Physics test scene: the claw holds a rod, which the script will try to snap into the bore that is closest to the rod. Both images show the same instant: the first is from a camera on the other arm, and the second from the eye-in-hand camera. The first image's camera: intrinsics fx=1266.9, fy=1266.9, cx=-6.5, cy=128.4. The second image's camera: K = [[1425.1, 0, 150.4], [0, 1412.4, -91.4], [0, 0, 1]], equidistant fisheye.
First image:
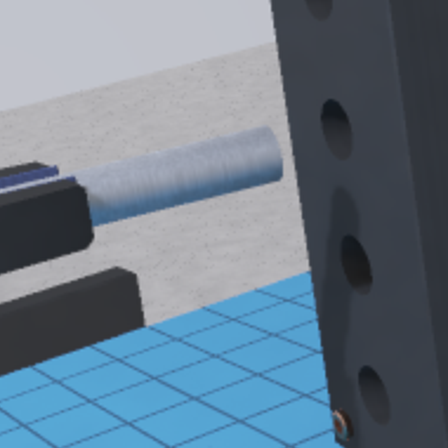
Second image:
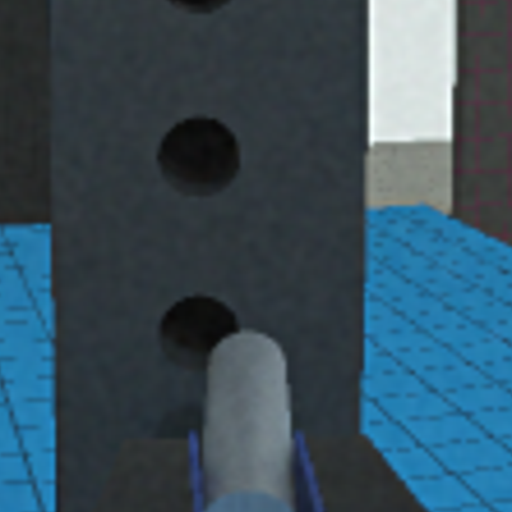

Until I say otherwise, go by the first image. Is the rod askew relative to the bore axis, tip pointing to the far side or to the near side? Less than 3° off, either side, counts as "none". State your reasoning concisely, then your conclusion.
If it were straight, the rod would be seen about 67° from end-on
It's seen about 71° from end-on
Its back end leans 71 - 67 = 4° to the far side, so its tip points to the near side
Final answer: Near side

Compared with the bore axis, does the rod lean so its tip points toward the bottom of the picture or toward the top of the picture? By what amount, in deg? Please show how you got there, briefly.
Tip at (271, 153)
20 mm back along its center line: (135, 186)
If it were straight, that would be at (137, 184)
The difference has a component of 1.2 px toward the bottom of the picture
At about 7.28 px/mm, that's 1.2 / 7.28 = 0.2 mm
Its back end leans asin(0.2 / 20) = 1° that way, so its tip points toward the top of the picture
Final answer: Up, 1°

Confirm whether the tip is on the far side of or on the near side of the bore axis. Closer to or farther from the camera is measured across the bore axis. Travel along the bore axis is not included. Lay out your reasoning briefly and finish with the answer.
The first image: tip at (271, 153), bore at (336, 129)
The second image: tip at (247, 367), bore at (199, 334)
Let g be the gap along the axis, d the offset away from the first image's camera, and s the offset downward in the first image
s ≈ 1.1 mm
In the first image it looks 9.4 mm out along the axis: 0.9 g + 0.43 d = 9.4
In the second image it looks 4.6 mm across the axis (right is positive): -0.99 d + 0.13 s = 4.6
Solving: g = 12.6 mm, d = -4.5 mm
Final answer: Near side

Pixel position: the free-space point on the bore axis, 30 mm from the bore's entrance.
(143, 175)

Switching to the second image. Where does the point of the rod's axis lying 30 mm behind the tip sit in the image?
(247, 482)

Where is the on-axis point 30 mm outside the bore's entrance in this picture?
(209, 425)

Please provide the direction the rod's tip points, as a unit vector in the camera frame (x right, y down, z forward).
[0.06, -0.02, 1.00]

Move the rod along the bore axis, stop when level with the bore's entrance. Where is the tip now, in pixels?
(239, 333)

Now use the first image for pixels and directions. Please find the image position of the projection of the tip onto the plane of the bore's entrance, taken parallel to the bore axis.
(352, 134)
